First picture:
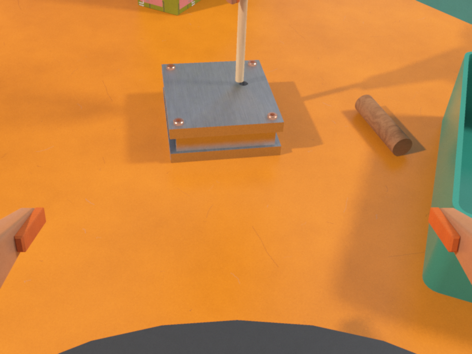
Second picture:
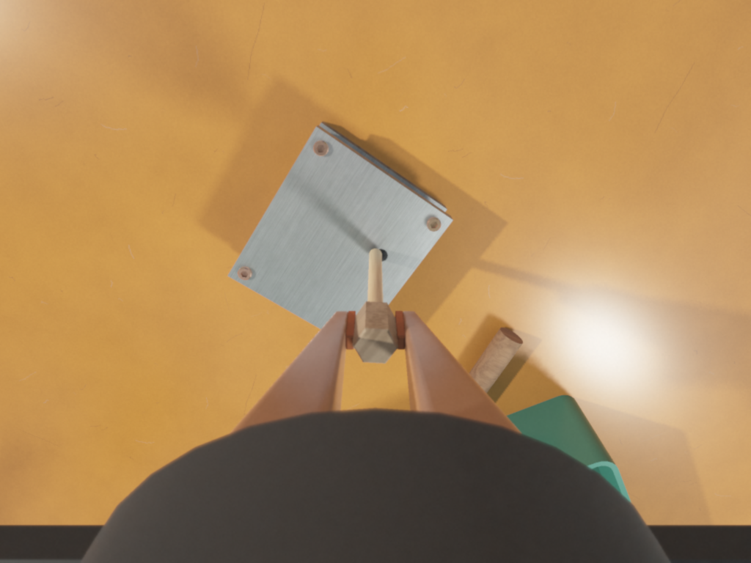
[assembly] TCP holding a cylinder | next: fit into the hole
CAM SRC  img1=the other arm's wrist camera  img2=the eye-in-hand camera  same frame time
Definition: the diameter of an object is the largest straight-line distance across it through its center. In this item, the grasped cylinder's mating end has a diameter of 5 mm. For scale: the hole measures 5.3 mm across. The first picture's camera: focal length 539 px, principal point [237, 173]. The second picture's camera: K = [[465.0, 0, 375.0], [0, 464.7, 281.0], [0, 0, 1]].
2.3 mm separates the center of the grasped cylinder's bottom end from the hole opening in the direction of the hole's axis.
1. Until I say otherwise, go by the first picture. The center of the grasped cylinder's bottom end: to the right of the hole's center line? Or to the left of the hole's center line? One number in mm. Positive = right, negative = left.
-3
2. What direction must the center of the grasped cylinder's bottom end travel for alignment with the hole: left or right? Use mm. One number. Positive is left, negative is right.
-3
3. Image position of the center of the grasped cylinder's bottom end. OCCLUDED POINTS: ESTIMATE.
[239, 80]
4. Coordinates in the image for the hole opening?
[243, 83]
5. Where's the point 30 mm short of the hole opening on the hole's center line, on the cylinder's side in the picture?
[245, 37]
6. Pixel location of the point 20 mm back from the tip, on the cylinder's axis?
[240, 50]
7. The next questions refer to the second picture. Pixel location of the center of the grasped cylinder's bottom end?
[375, 254]
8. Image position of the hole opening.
[380, 255]
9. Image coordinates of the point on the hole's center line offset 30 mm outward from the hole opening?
[381, 285]
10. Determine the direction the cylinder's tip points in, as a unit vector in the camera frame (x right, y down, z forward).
[0.00, -0.40, 0.92]
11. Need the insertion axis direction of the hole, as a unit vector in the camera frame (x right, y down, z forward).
[0.00, -0.40, 0.92]
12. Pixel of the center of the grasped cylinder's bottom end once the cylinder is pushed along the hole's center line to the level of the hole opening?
[375, 252]
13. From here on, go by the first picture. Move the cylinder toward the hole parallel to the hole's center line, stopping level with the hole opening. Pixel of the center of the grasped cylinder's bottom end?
[239, 83]
